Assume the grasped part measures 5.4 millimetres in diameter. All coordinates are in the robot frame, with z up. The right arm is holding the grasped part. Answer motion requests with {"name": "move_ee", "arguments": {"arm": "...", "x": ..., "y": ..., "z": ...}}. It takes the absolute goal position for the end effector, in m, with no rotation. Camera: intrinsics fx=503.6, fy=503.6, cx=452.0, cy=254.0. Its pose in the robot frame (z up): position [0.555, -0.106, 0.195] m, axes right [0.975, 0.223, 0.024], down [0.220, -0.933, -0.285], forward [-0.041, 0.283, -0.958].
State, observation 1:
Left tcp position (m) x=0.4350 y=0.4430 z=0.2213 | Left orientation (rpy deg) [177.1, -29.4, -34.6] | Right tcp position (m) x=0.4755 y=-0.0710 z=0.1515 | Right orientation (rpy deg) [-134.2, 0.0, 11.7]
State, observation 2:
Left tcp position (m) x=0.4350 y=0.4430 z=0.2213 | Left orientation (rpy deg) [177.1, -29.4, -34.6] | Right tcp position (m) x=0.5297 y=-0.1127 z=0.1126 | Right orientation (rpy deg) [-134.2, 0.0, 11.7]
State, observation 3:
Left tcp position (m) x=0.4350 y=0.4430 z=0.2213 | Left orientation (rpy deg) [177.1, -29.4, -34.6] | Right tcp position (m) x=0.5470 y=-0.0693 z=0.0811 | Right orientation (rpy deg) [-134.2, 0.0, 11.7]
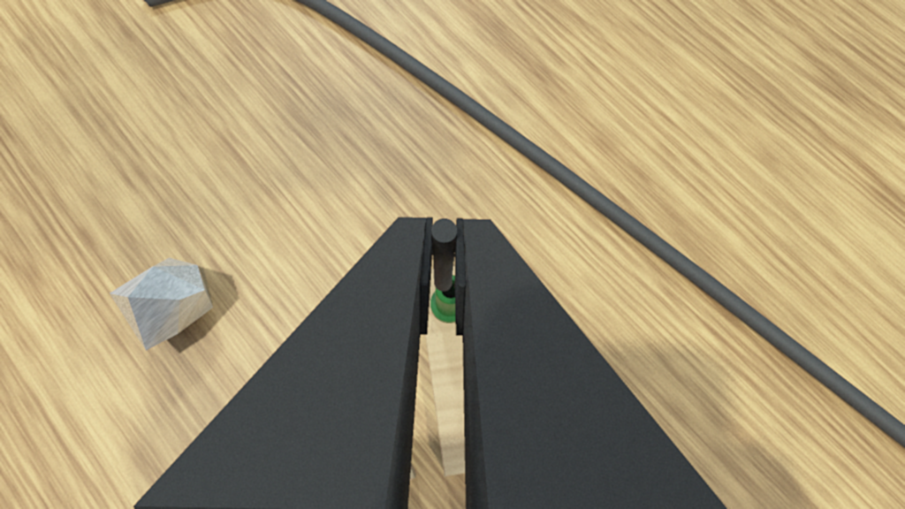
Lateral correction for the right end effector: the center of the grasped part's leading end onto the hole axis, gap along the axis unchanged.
{"name": "move_ee", "arguments": {"arm": "right", "x": 0.5494, "y": -0.0689, "z": 0.0811}}
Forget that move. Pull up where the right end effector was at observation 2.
x=0.5297 y=-0.1127 z=0.1126
